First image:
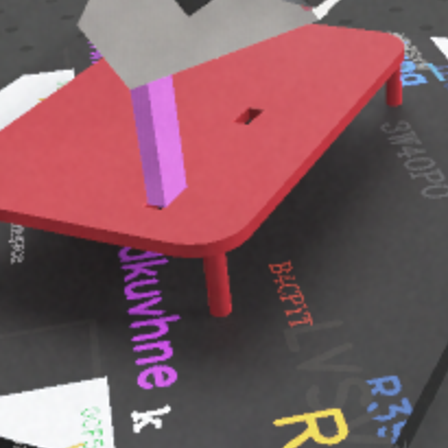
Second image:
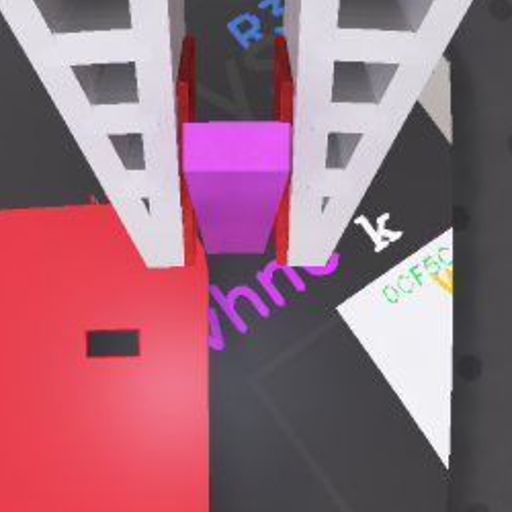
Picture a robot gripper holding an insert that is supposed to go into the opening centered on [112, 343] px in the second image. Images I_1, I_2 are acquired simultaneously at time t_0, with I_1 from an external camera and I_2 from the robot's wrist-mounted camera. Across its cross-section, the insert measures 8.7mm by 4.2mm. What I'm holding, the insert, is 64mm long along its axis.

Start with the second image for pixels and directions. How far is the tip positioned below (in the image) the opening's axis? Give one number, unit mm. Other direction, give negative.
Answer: -15.9

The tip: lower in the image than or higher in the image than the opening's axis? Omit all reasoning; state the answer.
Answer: higher

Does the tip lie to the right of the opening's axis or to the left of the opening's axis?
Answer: right

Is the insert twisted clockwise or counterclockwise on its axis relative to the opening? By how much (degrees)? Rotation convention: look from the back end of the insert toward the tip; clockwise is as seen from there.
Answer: counterclockwise, 0.1 degrees
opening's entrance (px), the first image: (161, 198)
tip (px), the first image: (167, 195)
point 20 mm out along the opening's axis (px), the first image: (150, 121)
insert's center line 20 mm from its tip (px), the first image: (154, 108)
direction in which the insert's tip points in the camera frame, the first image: [0.04, 0.84, 0.54]
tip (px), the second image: (234, 239)
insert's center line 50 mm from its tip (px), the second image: (235, 178)
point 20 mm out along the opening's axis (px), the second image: (94, 343)
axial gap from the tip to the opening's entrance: 15.3 mm
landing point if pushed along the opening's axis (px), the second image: (235, 250)
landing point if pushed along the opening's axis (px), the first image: (176, 257)
